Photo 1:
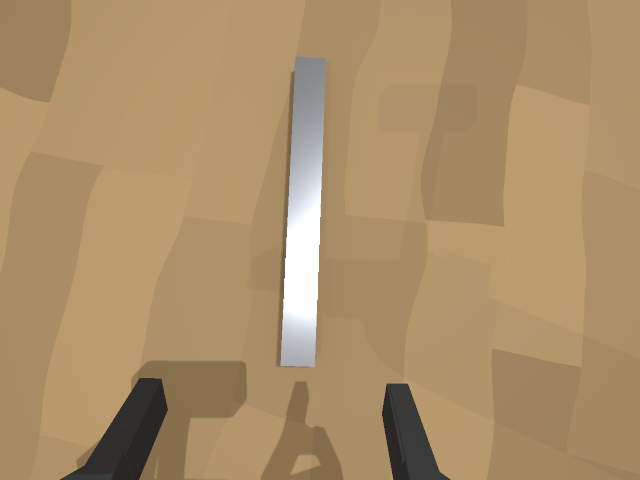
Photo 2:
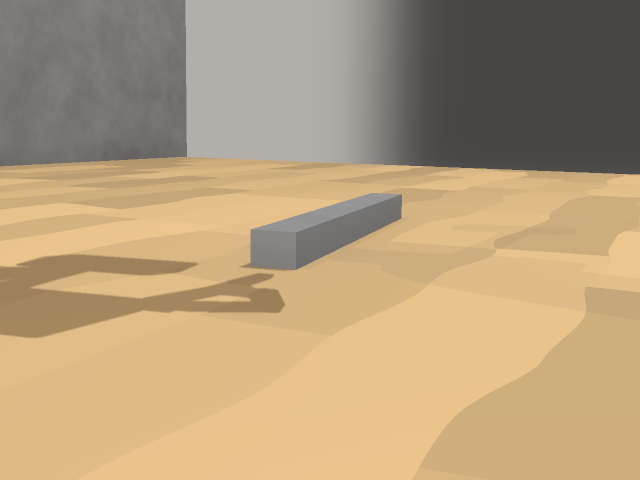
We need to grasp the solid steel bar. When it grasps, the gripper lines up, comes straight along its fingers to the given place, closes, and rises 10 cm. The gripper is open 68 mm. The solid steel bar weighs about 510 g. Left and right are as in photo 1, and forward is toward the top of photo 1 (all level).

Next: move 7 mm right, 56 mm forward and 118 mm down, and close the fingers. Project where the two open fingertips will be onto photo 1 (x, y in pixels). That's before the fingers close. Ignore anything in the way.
[251, 253] and [357, 256]

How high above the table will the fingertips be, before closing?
9 mm

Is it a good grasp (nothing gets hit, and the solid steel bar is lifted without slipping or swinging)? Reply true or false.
true

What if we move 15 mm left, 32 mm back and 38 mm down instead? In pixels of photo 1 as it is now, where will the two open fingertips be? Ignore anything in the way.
[158, 454] and [330, 457]

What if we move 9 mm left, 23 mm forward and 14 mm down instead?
[157, 315] and [348, 320]

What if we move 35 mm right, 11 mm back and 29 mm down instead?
[283, 402] and [459, 406]

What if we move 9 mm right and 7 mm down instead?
[200, 388] and [406, 392]

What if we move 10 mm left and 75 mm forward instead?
[147, 160] and [349, 166]

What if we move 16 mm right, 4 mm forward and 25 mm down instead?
[232, 366] and [411, 370]
